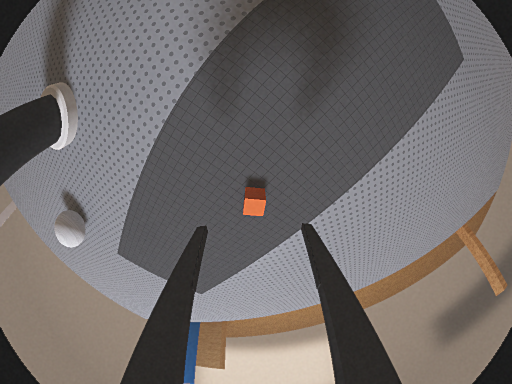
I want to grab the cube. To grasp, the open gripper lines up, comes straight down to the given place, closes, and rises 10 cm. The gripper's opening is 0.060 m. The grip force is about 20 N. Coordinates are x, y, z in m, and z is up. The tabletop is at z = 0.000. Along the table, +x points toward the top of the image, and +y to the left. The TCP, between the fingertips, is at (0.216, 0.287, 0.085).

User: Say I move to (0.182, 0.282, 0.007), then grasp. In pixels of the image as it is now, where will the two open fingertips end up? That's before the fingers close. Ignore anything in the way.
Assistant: (231, 199) and (286, 198)

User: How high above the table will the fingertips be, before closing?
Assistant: 0.007 m

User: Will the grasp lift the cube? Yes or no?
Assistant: Yes

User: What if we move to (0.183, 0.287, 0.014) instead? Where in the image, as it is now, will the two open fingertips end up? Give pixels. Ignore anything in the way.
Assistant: (224, 202) and (281, 201)

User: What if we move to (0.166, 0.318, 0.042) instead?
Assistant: (194, 232) and (253, 232)

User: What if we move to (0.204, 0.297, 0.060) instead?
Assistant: (203, 215) and (280, 214)

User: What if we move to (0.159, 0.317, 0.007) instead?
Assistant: (203, 215) and (254, 214)

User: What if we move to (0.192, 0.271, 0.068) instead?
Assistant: (236, 234) and (311, 231)

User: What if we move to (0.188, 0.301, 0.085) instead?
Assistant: (197, 253) and (276, 253)

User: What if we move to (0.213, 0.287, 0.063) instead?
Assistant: (213, 211) and (294, 209)
